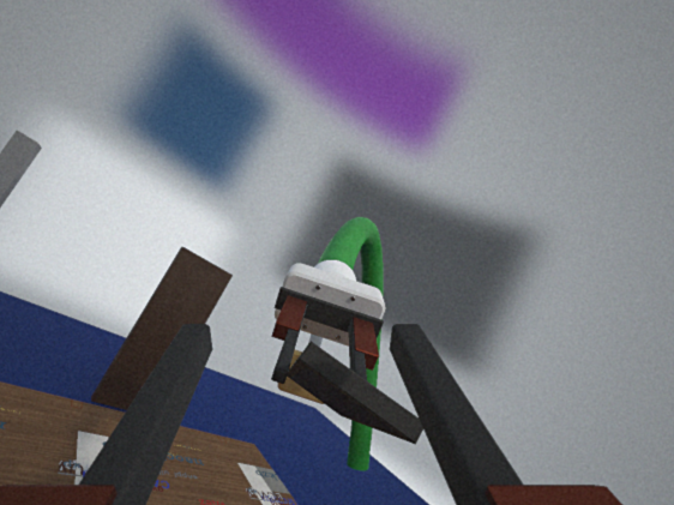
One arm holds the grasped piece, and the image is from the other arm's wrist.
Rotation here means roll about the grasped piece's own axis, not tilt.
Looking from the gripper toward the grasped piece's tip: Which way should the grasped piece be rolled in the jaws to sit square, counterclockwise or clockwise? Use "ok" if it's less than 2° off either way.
Clockwise

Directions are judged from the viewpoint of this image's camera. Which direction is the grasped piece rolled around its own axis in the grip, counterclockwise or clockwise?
Clockwise

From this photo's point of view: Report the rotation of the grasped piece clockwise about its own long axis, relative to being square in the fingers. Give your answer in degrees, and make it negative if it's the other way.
+17

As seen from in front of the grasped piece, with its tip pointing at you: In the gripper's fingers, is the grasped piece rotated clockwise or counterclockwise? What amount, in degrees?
Clockwise, 17°
